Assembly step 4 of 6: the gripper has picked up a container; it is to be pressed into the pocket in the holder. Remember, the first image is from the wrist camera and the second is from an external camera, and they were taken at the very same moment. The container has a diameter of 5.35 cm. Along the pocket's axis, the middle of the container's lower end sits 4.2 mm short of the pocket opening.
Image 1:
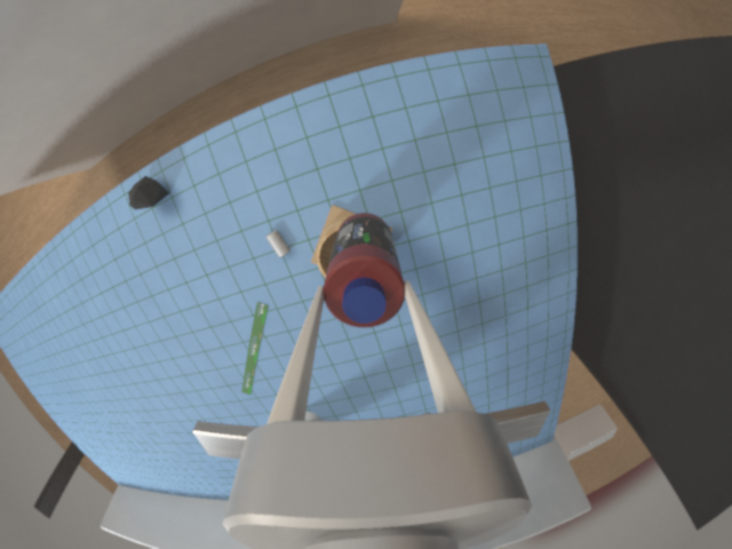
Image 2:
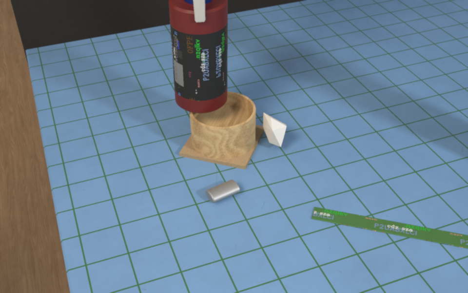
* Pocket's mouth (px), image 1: (350, 258)
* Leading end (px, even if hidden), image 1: (364, 239)
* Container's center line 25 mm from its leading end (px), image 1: (364, 248)
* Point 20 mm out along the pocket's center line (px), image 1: (349, 265)
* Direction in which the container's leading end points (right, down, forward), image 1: [0.00, -0.43, 0.90]
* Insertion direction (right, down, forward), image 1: [-0.03, -0.41, 0.91]
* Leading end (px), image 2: (201, 99)
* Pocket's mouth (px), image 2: (222, 109)
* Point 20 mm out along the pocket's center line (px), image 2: (221, 92)
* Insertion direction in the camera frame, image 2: [0.01, 0.79, 0.62]
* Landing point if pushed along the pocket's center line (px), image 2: (201, 102)
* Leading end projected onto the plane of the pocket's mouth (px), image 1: (364, 237)
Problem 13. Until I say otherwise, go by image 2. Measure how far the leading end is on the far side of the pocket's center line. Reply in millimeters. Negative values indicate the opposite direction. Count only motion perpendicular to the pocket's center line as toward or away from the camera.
14
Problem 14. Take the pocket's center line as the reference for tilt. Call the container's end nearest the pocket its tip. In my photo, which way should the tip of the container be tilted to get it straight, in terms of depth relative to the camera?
Toward the camera
